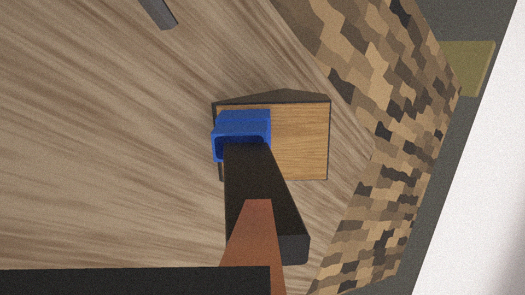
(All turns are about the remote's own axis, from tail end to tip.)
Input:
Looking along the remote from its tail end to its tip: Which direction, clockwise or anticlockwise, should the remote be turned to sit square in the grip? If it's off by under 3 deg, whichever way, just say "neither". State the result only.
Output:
Anticlockwise
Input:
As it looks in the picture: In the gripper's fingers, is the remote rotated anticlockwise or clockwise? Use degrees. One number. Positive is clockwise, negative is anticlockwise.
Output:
+4.5
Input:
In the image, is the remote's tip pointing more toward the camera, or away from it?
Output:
Away
